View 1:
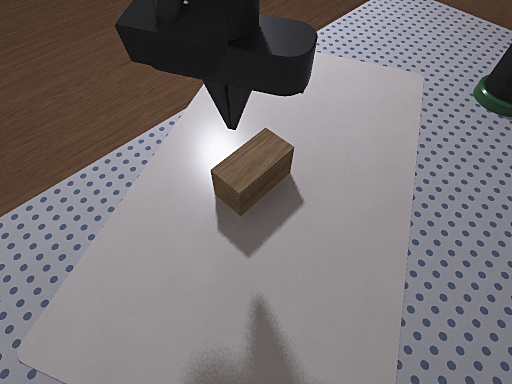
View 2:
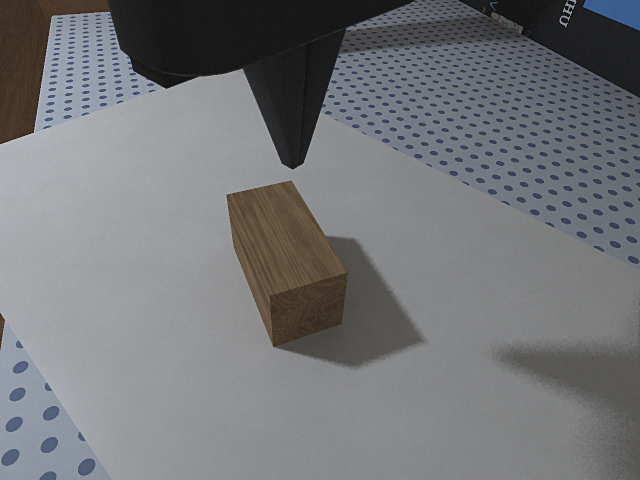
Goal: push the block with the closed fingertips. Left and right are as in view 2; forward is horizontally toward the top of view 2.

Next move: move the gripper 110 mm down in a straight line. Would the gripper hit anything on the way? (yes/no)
yes
